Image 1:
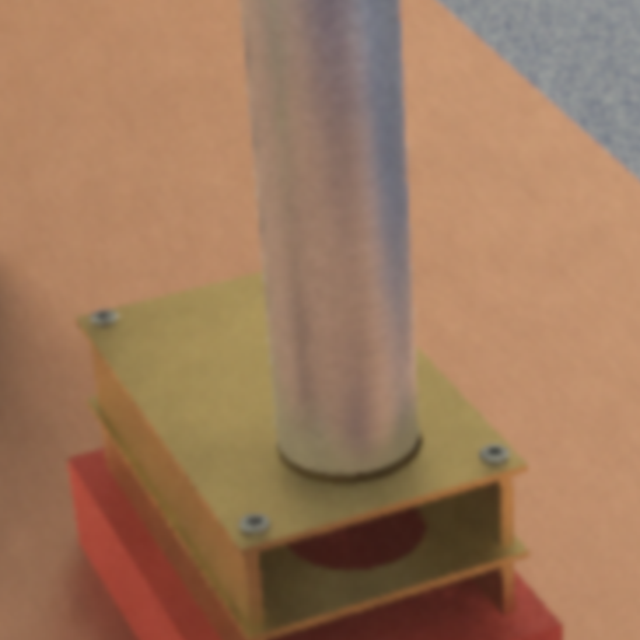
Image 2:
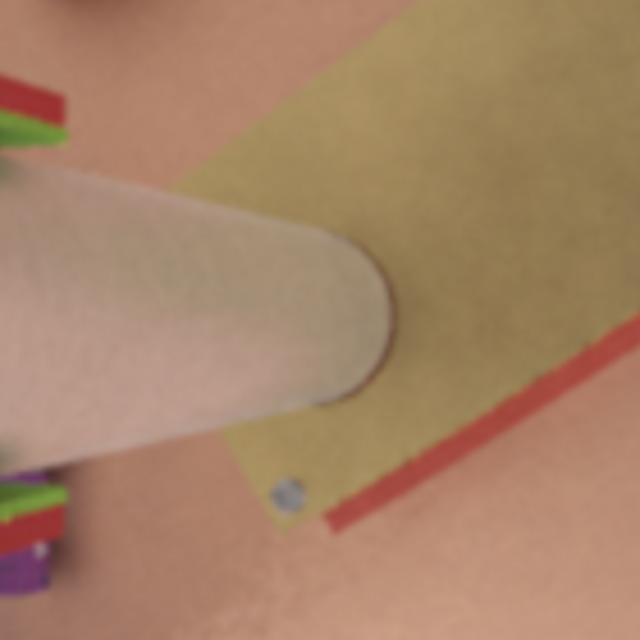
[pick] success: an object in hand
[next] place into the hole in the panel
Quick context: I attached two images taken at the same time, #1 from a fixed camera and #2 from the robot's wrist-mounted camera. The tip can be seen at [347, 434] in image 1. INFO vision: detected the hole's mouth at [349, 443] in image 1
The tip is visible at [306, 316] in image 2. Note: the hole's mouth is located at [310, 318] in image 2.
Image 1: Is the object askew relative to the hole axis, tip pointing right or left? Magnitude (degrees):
0 degrees
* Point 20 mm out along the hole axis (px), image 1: [344, 365]
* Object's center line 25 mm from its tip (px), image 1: [341, 336]
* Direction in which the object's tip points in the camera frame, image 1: [0.00, 0.84, 0.55]
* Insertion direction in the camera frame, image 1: [0.00, 0.83, 0.55]
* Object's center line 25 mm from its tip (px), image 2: [260, 316]
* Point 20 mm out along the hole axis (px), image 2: [274, 318]
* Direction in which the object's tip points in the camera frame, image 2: [0.47, 0.00, 0.88]
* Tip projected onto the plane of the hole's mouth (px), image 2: [310, 316]
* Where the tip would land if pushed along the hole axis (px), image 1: [348, 443]
